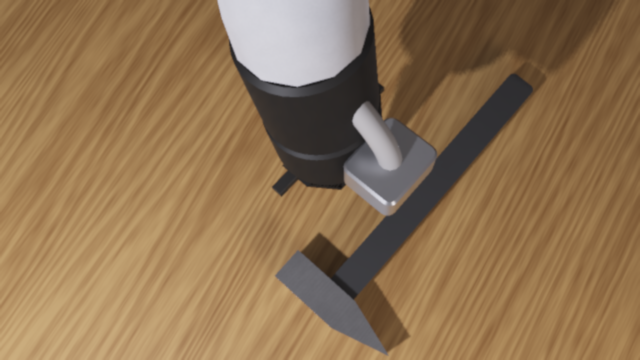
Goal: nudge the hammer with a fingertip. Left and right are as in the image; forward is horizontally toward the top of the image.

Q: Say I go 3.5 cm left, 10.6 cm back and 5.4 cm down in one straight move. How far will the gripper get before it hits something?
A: About 6.7 cm
